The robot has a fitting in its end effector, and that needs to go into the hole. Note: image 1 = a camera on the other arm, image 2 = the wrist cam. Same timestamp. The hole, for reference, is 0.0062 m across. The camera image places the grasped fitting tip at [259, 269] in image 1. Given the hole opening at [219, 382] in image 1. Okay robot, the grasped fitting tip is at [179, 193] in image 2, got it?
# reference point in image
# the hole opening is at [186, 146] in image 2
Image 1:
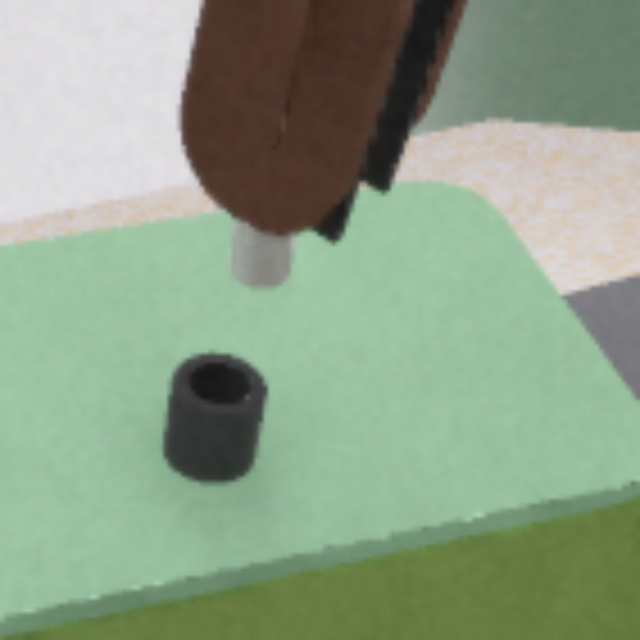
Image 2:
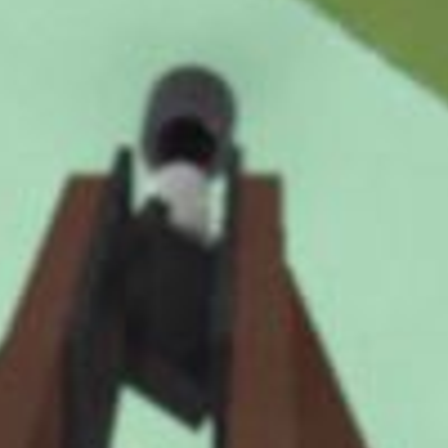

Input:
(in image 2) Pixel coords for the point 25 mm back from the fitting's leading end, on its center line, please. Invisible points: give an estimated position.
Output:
[174, 358]
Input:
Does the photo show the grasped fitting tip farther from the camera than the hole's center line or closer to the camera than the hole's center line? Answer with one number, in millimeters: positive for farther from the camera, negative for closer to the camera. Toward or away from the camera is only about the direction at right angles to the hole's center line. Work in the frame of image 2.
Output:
-2.2
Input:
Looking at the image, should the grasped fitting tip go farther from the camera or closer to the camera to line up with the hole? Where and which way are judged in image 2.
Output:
farther
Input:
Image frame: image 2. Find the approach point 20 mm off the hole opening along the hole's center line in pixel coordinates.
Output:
[173, 251]
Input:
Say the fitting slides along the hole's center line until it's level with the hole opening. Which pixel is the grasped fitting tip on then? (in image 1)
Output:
[237, 392]
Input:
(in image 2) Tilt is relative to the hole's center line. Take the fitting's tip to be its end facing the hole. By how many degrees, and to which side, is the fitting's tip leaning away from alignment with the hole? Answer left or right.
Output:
3 degrees, left
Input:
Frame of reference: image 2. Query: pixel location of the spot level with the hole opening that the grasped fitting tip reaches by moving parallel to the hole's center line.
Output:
[188, 125]
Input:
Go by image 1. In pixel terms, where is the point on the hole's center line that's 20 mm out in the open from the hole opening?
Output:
[249, 201]
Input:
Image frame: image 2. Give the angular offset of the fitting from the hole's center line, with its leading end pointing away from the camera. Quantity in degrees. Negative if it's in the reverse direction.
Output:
0
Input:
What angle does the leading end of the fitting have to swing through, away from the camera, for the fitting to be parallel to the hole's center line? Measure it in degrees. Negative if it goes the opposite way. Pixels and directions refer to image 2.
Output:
0
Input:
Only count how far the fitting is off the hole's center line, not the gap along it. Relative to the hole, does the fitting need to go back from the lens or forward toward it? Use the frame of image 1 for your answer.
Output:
Back from the lens, 1.1 mm.
